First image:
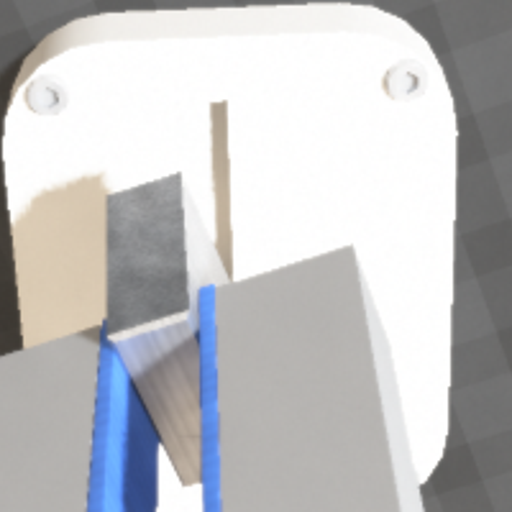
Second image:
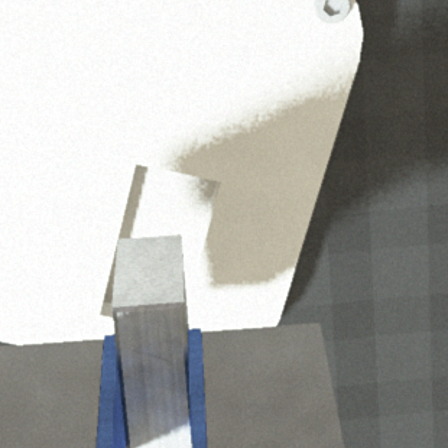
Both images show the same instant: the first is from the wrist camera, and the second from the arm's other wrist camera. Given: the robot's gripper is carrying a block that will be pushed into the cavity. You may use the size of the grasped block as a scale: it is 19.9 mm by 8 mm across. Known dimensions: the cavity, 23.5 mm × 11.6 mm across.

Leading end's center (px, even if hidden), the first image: (178, 255)
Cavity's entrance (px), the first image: (178, 200)
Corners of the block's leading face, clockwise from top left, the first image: (113, 194), (178, 173), (239, 313), (178, 332)
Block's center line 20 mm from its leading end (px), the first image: (184, 376)
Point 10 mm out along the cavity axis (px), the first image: (178, 241)
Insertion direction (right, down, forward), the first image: [0.00, -0.48, 0.88]
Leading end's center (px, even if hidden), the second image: (156, 308)
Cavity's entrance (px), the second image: (158, 250)
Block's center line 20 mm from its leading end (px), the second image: (155, 372)
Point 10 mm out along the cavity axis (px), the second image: (158, 284)
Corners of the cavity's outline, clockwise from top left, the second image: (135, 163), (220, 182), (180, 331), (99, 315)
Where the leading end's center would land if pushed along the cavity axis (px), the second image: (156, 256)
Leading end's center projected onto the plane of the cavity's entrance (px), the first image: (178, 192)
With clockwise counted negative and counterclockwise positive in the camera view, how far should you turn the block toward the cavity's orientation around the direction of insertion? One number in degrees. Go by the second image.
-18°
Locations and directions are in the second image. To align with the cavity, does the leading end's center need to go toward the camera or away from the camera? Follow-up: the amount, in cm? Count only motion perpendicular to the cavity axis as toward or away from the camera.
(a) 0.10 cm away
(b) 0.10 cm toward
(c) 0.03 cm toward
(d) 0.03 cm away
b
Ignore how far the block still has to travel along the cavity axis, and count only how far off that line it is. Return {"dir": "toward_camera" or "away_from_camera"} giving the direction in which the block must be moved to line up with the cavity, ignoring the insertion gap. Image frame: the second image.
{"dir": "toward_camera"}
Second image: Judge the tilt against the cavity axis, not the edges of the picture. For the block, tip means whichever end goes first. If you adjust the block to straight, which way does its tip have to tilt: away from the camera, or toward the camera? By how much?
Toward the camera, 7 degrees
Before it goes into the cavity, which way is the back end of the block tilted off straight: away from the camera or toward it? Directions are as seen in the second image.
The back end is tilted 7° toward the camera.
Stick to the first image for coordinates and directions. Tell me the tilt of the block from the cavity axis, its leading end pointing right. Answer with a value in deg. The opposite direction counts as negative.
-2
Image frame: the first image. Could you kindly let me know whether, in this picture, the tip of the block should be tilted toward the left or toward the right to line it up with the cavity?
The tip should be tilted toward the right.
